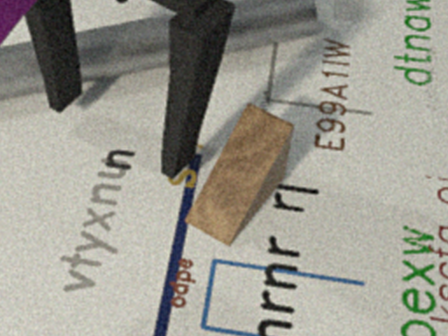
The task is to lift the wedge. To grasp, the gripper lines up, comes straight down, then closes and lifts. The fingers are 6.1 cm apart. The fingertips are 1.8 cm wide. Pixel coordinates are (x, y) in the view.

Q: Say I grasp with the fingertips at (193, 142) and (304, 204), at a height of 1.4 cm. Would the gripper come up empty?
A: No
